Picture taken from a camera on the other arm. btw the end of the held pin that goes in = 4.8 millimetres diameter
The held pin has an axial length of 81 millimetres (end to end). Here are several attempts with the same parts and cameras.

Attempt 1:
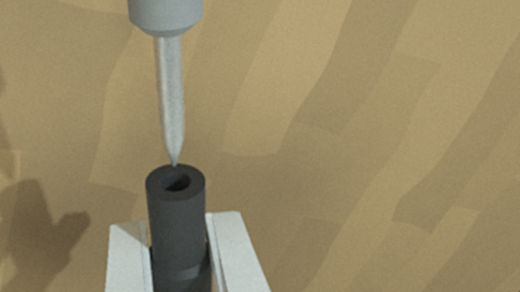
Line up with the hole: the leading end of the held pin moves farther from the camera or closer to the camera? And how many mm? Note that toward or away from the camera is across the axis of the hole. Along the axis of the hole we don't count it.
0.0 mm
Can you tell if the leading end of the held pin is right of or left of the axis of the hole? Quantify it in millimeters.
0.0 mm
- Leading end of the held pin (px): (174, 165)
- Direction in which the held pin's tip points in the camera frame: [0.05, 0.72, 0.69]

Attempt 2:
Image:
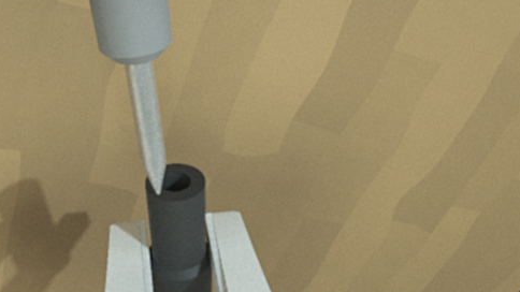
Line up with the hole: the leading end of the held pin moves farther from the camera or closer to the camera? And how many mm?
4.8 mm farther
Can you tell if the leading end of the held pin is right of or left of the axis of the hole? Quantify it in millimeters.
3.5 mm left
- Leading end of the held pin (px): (158, 193)
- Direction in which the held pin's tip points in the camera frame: [0.11, 0.76, 0.64]

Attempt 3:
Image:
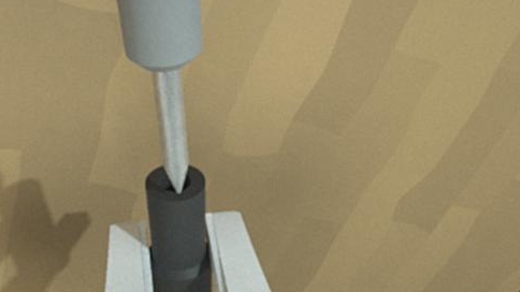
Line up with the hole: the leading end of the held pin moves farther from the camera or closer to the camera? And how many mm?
6.0 mm farther
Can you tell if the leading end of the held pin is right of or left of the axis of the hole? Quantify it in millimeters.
0.6 mm right
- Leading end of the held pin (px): (178, 192)
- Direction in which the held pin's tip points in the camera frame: [0.08, 0.69, 0.72]

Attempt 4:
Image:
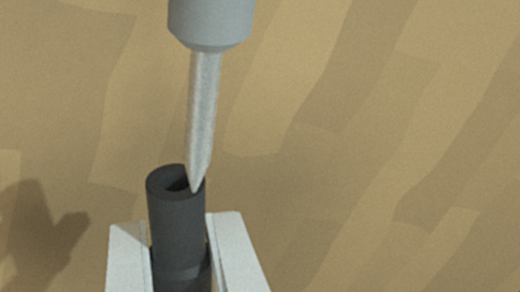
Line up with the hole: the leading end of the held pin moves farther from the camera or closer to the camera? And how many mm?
11.3 mm farther
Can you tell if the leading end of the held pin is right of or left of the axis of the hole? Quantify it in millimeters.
3.5 mm right
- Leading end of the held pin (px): (193, 191)
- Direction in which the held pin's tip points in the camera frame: [-0.04, 0.73, 0.69]

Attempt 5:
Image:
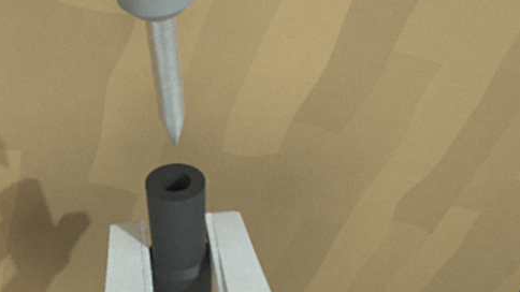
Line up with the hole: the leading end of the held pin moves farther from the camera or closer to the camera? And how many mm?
0.5 mm farther
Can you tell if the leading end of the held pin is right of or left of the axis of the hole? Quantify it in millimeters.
0.5 mm right
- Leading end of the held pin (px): (175, 143)
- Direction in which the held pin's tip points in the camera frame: [0.09, 0.60, 0.79]

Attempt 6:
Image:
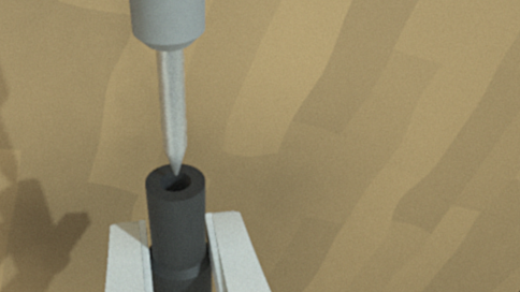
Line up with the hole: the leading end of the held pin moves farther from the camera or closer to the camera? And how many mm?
0.0 mm
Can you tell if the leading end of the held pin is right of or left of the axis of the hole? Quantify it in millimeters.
0.3 mm right
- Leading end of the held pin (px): (176, 174)
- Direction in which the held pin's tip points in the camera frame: [0.05, 0.72, 0.69]
